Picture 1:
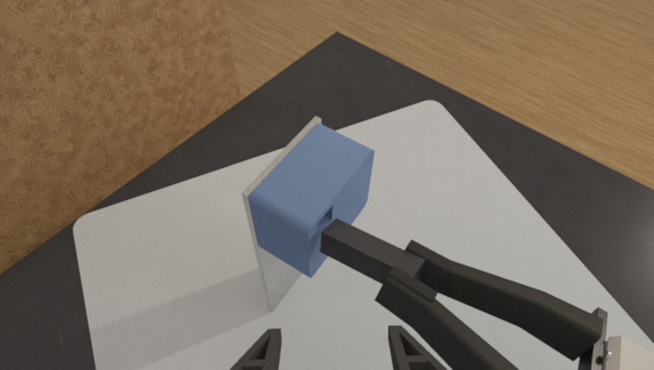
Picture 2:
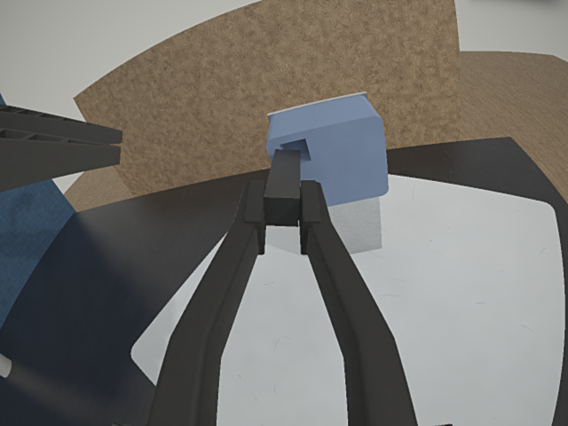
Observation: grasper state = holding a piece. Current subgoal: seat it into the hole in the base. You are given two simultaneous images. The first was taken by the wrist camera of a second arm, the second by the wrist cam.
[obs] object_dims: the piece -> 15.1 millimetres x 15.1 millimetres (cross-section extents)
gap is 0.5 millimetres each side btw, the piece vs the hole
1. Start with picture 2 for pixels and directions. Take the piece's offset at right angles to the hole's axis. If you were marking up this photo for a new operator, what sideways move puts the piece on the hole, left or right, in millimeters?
Right, 5 mm

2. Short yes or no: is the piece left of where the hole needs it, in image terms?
Yes

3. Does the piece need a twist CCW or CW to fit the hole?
It needs a 16° twist CCW.

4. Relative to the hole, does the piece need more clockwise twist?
No.

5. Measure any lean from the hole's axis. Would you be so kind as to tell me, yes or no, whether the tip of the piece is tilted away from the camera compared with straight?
Yes

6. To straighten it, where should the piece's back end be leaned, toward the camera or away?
It should be leaned away from the camera.

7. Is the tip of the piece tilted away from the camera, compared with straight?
Yes

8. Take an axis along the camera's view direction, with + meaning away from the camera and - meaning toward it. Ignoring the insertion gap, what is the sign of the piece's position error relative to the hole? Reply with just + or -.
+

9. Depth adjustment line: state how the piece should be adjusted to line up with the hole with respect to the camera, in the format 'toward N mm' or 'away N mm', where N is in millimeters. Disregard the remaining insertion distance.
toward 3 mm

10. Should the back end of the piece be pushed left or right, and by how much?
Right, 2°
